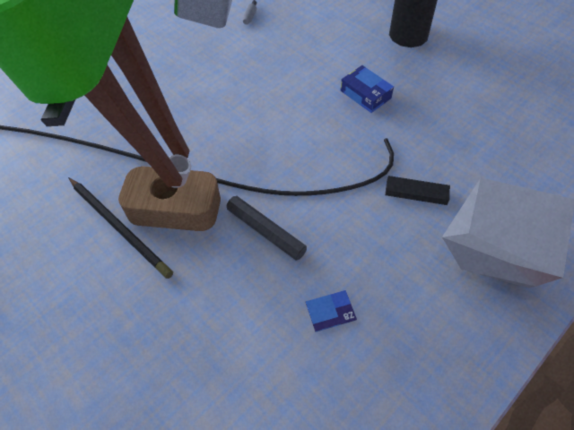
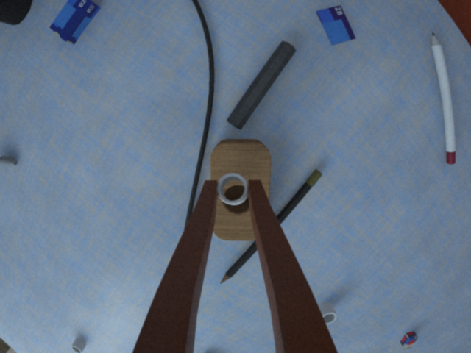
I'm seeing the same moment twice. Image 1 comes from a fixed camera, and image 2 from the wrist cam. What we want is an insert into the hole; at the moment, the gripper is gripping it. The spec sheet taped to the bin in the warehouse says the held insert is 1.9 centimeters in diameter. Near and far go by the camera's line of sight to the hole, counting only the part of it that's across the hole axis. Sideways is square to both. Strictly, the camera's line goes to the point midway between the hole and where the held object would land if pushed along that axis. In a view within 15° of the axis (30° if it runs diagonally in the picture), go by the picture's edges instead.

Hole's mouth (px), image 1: (164, 187)
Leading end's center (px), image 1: (174, 177)
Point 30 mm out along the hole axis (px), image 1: (155, 164)
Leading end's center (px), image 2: (234, 190)
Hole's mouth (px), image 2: (238, 199)
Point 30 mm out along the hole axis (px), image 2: (238, 215)
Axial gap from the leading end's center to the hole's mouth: 11.3 mm
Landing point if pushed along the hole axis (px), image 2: (234, 186)
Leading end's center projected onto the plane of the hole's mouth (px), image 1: (177, 185)
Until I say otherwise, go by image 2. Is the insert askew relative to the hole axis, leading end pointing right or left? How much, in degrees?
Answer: 4° right
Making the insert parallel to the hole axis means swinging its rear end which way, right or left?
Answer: Right
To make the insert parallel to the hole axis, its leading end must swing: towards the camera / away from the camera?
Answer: Towards
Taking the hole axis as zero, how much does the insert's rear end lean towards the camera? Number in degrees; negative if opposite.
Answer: 22
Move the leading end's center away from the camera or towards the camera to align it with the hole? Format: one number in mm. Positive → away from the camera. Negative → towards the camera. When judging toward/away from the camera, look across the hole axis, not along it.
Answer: 10.1
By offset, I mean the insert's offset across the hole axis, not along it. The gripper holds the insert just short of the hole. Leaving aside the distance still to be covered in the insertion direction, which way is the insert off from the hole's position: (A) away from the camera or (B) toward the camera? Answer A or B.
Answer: B
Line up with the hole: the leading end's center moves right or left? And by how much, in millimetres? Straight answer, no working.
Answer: 2.8 mm right
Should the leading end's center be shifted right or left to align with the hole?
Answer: Right
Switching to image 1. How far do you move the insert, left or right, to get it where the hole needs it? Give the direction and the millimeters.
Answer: 10.1 mm left
